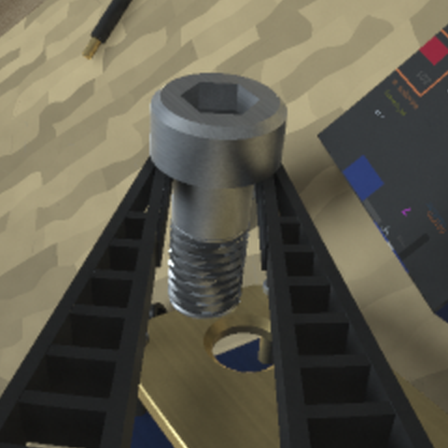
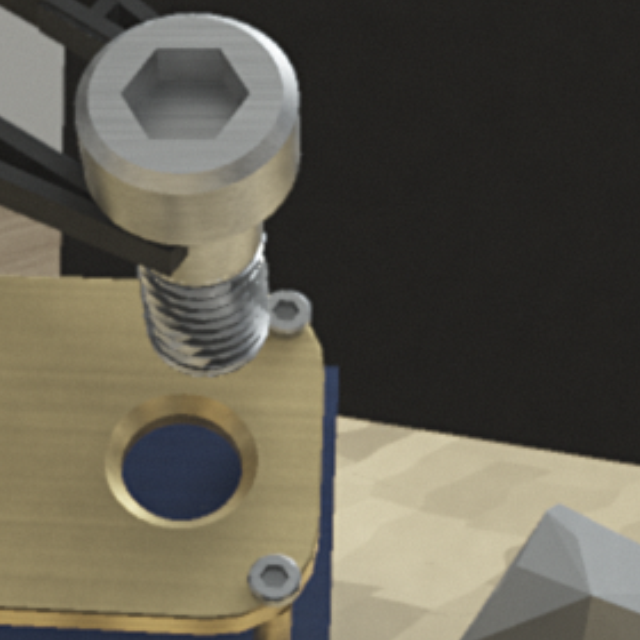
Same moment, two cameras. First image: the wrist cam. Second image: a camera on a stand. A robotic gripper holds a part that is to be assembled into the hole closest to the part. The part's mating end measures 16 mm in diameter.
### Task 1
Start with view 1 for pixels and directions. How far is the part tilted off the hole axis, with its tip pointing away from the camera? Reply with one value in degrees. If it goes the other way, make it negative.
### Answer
+2
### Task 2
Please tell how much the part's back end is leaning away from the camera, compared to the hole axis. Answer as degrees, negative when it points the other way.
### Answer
-2
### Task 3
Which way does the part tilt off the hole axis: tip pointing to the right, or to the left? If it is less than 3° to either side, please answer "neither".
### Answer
neither
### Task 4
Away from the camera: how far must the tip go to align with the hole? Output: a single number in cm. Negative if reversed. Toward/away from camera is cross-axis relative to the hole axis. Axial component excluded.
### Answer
+0.4
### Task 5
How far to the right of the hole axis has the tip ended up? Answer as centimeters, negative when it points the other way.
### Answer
-1.0
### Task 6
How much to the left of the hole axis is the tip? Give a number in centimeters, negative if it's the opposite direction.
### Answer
+1.0
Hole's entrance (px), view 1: [247, 342]
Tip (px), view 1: [204, 296]
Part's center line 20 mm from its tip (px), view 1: [210, 224]
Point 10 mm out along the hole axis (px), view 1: [250, 311]
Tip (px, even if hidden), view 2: [207, 327]
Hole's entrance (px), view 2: [181, 459]
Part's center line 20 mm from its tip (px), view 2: [199, 239]
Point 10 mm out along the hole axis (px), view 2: [180, 422]
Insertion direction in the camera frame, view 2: [0.05, 0.47, 0.88]
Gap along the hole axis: 1.7 cm
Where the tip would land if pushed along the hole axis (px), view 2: [208, 392]
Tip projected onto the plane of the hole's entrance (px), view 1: [201, 349]
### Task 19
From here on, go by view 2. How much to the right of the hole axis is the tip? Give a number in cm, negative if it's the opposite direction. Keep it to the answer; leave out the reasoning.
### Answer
+0.4
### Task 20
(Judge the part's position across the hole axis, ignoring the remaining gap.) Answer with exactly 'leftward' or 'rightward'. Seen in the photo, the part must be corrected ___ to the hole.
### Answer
leftward
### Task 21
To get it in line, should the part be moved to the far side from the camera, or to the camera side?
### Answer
To the camera side, 10 mm.
